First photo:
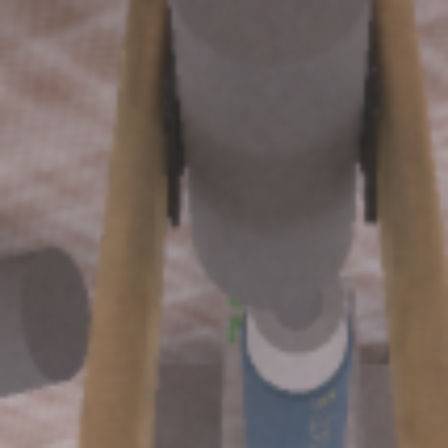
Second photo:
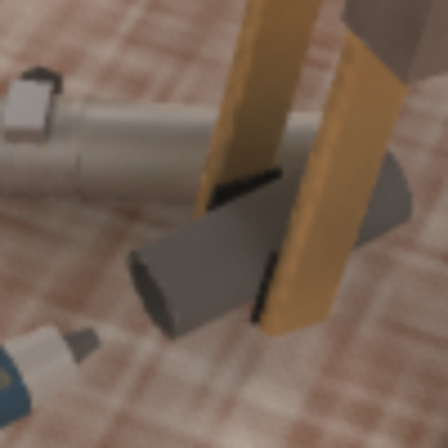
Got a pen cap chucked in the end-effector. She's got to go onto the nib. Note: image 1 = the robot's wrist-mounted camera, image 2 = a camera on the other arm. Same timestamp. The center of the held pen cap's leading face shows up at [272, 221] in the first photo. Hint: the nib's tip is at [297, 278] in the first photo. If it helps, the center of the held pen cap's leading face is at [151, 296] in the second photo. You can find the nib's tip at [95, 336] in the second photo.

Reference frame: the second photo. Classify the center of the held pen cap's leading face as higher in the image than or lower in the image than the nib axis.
higher

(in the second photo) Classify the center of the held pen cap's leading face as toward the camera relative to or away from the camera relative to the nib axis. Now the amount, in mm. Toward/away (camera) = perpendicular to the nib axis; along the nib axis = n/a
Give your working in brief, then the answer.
The second photo: leading end at [151, 296], nib at [95, 336]
The first photo: leading end at [272, 221], nib at [297, 278]
Let g be the gap along the axis, d the offset away from the second photo's camera, and s the offset downward in the second photo
s ≈ -1.6 mm
In the second photo it looks 10.2 mm out along the axis: 0.97 g - 0.23 d = 10.2
In the first photo it looks 4.4 mm out along the axis: 0.36 g + 0.74 d + 0.56 s = 4.4
Solving: g = 10.9 mm, d = 1.8 mm
So: 1.8 mm away

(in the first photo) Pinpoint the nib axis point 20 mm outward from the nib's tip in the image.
[299, 182]

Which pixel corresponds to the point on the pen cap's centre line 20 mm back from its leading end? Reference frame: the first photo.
[271, 114]

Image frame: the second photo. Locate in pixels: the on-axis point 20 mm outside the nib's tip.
[211, 278]

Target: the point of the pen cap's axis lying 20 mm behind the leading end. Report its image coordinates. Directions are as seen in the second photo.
[264, 239]

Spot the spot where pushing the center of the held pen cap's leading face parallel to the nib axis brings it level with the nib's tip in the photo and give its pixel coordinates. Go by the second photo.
[88, 328]

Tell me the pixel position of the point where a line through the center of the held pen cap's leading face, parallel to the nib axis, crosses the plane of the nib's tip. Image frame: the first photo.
[273, 271]

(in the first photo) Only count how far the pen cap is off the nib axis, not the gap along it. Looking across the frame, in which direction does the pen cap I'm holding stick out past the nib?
To the left.

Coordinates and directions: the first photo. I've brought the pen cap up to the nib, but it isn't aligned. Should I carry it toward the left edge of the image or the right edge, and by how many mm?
The right edge, 2.4 mm
